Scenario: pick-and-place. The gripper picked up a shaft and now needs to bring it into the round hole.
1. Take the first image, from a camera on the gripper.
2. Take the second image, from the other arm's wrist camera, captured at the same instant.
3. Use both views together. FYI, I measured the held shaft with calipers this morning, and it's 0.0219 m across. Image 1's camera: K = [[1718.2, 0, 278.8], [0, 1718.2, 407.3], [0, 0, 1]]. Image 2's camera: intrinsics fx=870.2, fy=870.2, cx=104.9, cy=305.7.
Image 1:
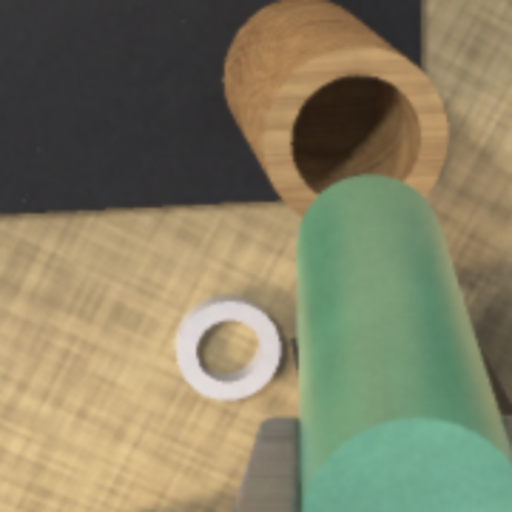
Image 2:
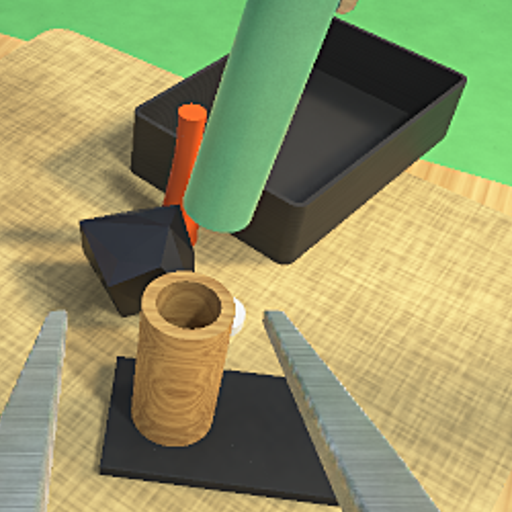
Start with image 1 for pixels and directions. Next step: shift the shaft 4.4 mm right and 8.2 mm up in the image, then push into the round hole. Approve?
Not yet. Tilt the shaft's rear end 8 degrees right, pivoting on its tip. Then make that move, and push it straight in.
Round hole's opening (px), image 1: [356, 141]
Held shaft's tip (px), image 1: [369, 246]
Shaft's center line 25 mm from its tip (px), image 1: [377, 297]
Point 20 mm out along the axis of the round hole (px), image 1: [379, 167]
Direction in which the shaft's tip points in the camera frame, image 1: [0.00, -0.36, 0.93]
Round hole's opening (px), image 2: [188, 304]
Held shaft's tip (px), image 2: [217, 208]
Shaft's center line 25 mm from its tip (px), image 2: [240, 143]
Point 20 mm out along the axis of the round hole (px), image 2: [195, 261]
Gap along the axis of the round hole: 35.9 mm
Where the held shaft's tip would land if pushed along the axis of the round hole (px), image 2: [203, 288]
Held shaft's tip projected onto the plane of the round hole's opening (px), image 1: [329, 190]
